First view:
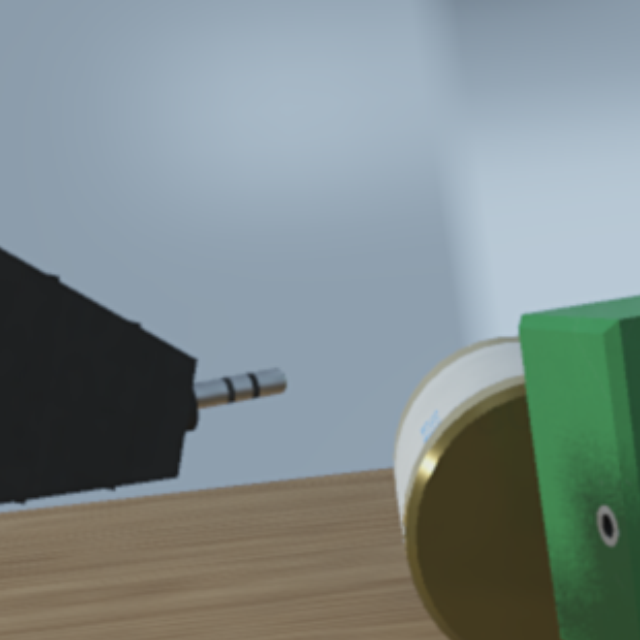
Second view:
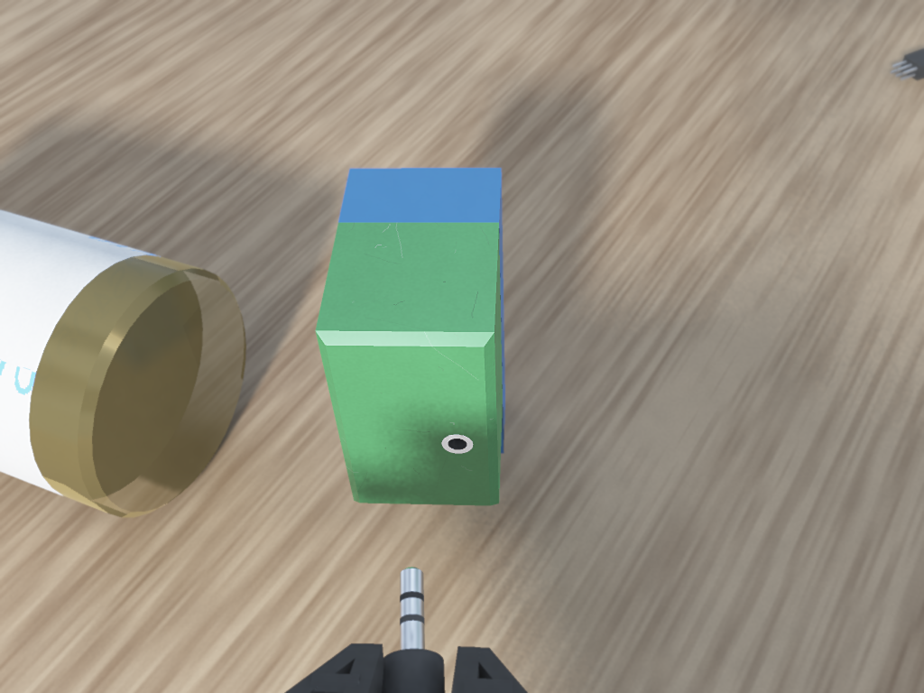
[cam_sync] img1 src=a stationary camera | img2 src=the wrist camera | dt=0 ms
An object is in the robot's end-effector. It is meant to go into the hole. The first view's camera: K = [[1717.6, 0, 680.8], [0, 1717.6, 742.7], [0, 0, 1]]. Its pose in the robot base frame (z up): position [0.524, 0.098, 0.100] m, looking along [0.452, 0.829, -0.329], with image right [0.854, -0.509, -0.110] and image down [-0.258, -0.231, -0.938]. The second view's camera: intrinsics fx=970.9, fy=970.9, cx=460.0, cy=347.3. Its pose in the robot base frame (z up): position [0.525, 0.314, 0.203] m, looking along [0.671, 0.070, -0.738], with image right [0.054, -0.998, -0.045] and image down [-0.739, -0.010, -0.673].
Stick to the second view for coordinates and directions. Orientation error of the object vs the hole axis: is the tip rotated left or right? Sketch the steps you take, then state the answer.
Tip at [411, 571]
10 mm back along its center line: [412, 634]
If it were straight, that would be at [405, 634]
The difference has a component of 7.0 px right
At about 7.14 px/mm, that's 7.0 / 7.14 = 1.0 mm
Its back end leans asin(1.0 / 10) = 6° that way, so its tip points left
Answer: left

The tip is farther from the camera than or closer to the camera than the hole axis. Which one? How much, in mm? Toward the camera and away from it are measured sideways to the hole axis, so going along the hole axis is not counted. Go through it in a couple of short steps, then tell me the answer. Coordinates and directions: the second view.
The second view: tip at [411, 571], hole at [457, 444]
The first view: tip at [283, 379], hole at [607, 525]
Let g be the gap along the axis, d the offset away from the second view's camera, and s the offset to the right in the second view
s ≈ -6.0 mm
In the second view it looks 19.0 mm out along the axis: 0.8 g + 0.59 d + 0.01 s = 19.0
In the first view it looks -29.0 mm across the axis (down is positive): 0.94 d + 0.33 s = -29.0
Solving: g = 45.0 mm, d = -28.7 mm
Answer: 28.7 mm closer

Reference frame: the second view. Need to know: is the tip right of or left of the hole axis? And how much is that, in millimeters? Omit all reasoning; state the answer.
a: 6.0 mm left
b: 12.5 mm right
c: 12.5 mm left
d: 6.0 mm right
a

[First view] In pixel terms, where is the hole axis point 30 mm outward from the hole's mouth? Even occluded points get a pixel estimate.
[426, 567]

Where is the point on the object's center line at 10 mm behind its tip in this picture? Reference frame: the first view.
[213, 392]

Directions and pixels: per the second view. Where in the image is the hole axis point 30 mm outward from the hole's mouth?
[448, 579]

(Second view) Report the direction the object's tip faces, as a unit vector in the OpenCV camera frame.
[-0.04, -0.74, 0.67]

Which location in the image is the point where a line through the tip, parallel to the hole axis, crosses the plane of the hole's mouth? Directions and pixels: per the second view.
[433, 345]

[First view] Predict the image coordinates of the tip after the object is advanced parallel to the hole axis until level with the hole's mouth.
[574, 330]
